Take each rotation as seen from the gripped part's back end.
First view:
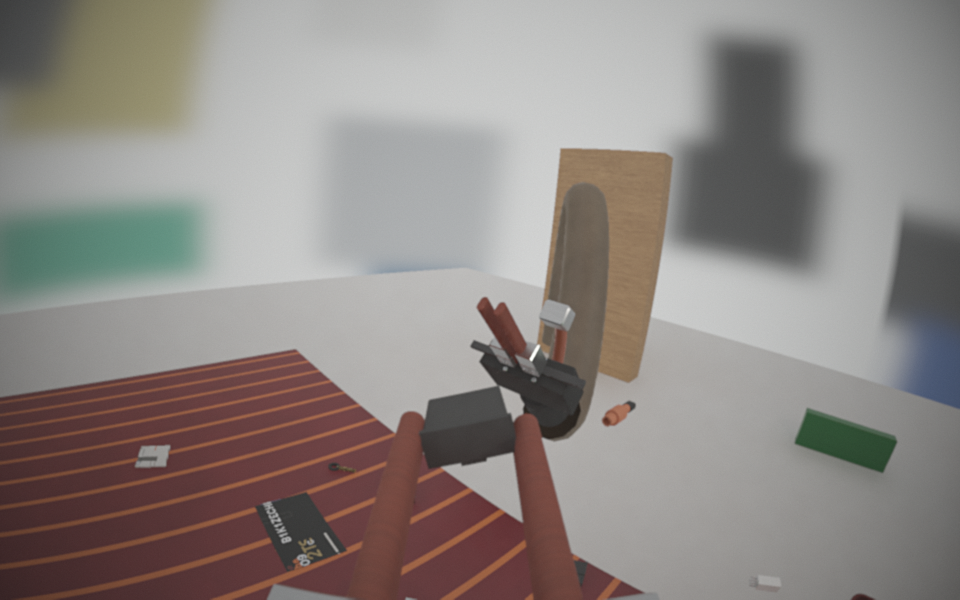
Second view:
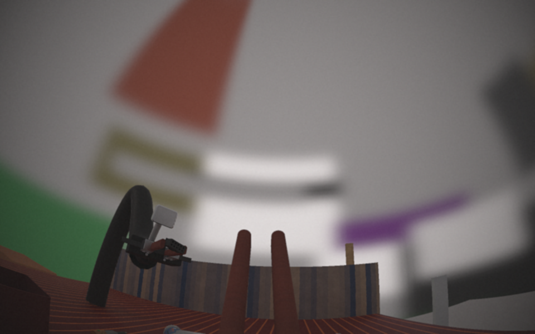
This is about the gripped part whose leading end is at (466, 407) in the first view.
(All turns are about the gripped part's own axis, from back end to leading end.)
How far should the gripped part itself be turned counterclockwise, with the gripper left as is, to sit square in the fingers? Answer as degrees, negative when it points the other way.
-13.3
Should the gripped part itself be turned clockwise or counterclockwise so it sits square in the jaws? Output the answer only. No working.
clockwise
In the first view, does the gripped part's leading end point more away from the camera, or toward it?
away
